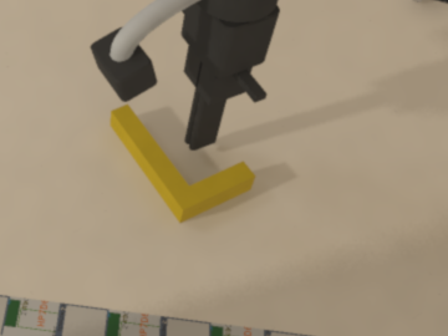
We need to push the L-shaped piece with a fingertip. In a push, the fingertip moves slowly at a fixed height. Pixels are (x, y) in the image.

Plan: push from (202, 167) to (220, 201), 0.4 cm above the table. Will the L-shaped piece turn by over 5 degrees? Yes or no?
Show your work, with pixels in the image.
In the image, it goes mostly down.
The center of mass is at (173, 169).
The push's line passes right of the center of mass.
Pushing down, right of the center of mass, turns it clockwise.
Answer: Yes
